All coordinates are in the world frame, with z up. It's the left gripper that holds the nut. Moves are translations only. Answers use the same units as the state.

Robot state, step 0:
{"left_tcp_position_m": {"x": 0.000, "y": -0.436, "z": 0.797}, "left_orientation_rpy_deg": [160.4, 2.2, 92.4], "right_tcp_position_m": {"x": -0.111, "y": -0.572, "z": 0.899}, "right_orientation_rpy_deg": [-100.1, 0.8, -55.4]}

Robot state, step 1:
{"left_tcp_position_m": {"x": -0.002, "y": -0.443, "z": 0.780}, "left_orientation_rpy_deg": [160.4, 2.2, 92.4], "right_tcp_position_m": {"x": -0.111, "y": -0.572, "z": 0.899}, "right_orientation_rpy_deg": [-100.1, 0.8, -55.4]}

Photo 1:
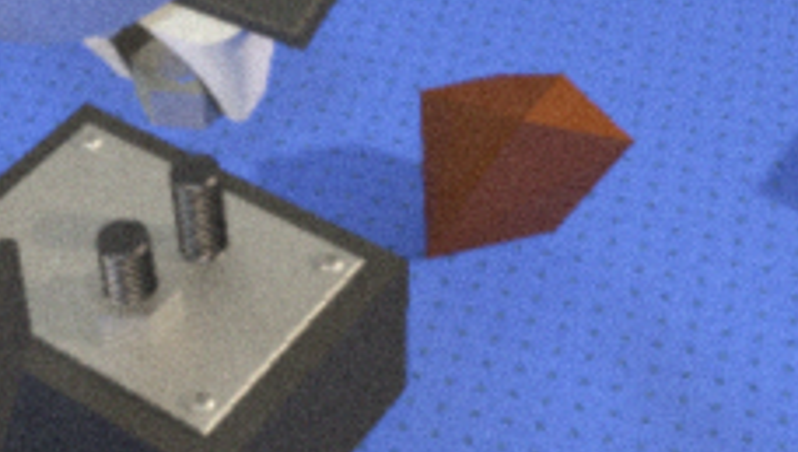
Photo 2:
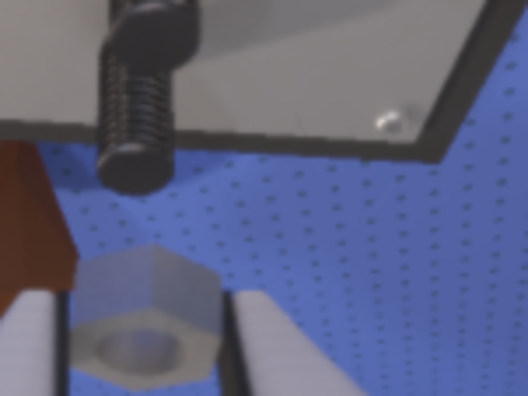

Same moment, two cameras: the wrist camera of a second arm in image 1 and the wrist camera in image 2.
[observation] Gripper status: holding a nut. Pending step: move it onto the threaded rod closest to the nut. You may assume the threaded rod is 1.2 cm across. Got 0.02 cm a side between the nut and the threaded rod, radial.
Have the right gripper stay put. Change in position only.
{"x": 0.000, "y": 0.000, "z": 0.000}
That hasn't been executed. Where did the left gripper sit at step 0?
{"x": 0.000, "y": -0.436, "z": 0.797}
